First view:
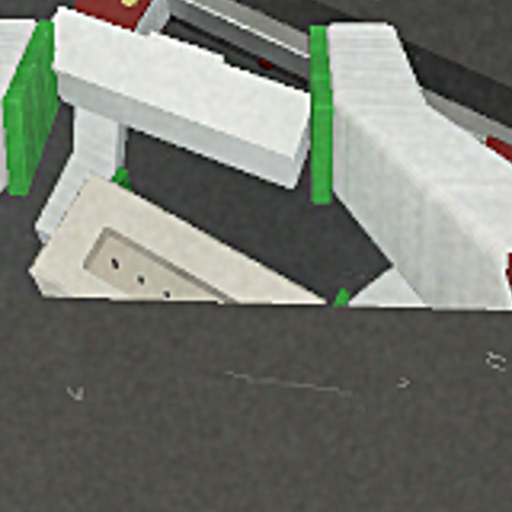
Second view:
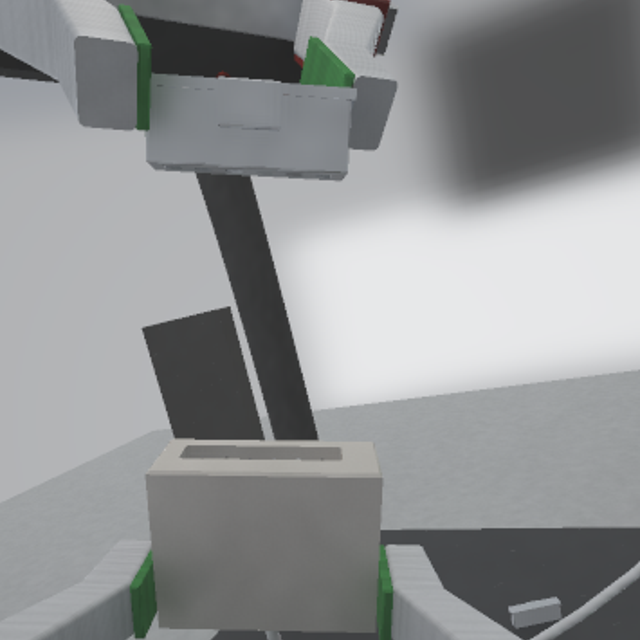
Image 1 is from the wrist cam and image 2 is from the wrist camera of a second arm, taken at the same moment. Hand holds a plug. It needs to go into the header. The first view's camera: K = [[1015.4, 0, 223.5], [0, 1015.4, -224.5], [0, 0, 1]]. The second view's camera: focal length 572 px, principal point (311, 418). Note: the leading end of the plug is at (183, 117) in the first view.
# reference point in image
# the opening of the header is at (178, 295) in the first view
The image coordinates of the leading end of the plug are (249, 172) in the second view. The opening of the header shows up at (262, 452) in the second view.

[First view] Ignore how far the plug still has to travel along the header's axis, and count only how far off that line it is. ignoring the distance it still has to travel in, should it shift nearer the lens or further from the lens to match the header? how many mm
nearer the lens, 6.1 mm

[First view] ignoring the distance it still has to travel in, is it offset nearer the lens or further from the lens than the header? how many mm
further from the lens, 6.1 mm

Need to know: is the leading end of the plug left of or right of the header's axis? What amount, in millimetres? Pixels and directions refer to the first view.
right, 5.7 mm

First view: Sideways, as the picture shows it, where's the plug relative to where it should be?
Too far right

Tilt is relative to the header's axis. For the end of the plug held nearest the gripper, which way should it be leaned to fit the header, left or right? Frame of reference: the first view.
right

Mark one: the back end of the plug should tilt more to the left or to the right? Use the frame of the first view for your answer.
right

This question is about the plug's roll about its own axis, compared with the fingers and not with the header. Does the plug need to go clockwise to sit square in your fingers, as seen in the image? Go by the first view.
No

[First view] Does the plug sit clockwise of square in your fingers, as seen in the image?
Yes

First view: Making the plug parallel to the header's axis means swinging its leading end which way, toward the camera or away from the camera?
toward

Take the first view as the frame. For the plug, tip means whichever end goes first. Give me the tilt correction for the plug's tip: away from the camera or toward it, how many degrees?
Toward the camera, 3°

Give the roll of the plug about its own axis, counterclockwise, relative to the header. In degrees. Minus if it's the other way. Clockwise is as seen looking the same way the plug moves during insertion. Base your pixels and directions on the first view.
+6

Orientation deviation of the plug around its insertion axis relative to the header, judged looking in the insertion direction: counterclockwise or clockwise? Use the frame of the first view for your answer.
counterclockwise
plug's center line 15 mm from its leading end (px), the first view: (169, 78)
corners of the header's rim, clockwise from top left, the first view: (105, 224), (280, 325), (258, 373), (80, 266)
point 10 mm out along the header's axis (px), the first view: (175, 279)
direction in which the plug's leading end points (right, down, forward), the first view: [0.10, 0.63, 0.77]
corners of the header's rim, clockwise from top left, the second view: (186, 445), (341, 447), (342, 460), (178, 458)
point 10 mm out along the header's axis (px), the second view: (261, 414)
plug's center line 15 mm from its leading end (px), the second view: (250, 89)
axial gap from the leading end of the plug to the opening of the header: 63.5 mm
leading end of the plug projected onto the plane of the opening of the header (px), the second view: (256, 465)
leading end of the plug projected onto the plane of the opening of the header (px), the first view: (201, 256)
